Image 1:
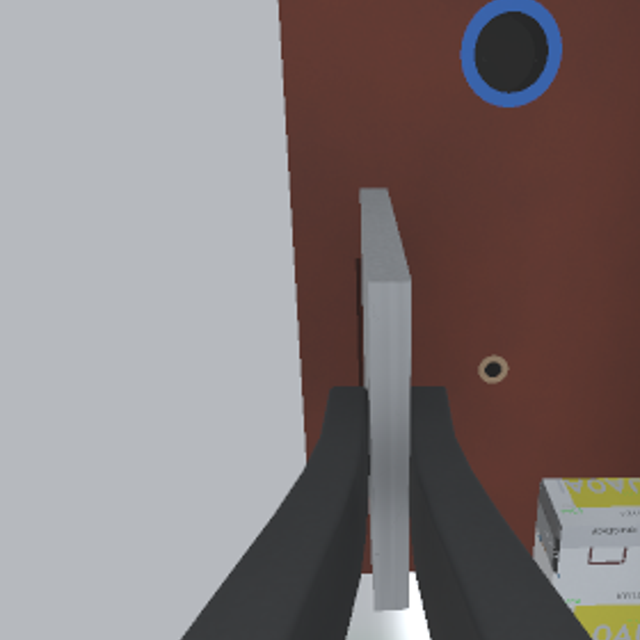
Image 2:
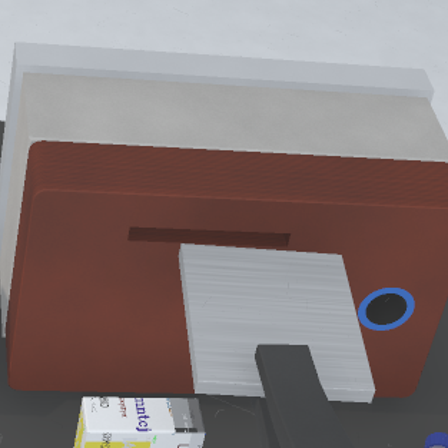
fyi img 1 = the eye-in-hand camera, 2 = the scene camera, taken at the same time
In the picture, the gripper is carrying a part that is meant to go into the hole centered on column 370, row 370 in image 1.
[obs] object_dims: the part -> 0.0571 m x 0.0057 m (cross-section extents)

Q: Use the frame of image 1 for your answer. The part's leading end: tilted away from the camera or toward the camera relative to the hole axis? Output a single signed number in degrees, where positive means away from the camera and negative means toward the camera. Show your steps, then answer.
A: If it were straight, the part would be seen about 18° from end-on
It's seen about 21° from end-on
Its tail end leans 21 - 18 = 3° away from the camera, so its leading end points toward the camera
Answer: -3
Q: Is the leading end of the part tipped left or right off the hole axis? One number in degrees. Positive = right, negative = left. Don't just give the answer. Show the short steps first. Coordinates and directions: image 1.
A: Leading end at (375, 313)
50 mm back along its center line: (386, 421)
If it were straight, that would be at (373, 410)
The difference has a component of 13.1 px right
At about 6.07 px/mm, that's 13.1 / 6.07 = 2.2 mm
Its tail end leans asin(2.2 / 50) = 3° that way, so its leading end points left
Answer: -3
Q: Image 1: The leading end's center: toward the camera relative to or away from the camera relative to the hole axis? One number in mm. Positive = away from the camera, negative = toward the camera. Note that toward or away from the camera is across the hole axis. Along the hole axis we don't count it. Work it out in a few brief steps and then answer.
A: Image 1: leading end at (375, 313), hole at (370, 370)
Image 2: leading end at (260, 254), hole at (209, 237)
Let g be the gap along the axis, d the offset away from image 1's camera, and s the offset to the right in image 1
s ≈ 0.7 mm
In image 1 it looks -13.2 mm out along the axis: 0.39 g + 0.92 d = -13.2
In image 2 it looks 10.0 mm out along the axis: 0.66 g - 0.29 d + 0.7 s = 10.0
Solving: g = 6.8 mm, d = -17.2 mm
Answer: -17.2
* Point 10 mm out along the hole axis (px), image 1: (370, 387)
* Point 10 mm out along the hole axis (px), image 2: (214, 255)
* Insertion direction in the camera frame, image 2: [-0.13, -0.56, 0.82]
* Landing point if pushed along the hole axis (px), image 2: (256, 242)
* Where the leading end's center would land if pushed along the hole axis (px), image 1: (375, 304)
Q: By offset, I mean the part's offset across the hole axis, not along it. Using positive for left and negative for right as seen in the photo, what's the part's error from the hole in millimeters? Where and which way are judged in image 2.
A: -15.6 mm
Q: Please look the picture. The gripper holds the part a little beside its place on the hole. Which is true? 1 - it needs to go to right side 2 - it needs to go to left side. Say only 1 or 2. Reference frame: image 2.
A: 2
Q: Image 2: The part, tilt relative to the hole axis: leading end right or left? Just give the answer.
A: Right
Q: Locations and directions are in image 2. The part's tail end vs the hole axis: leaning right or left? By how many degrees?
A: Left, 3°
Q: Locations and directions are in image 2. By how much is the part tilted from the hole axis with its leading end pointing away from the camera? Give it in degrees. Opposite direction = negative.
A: -1
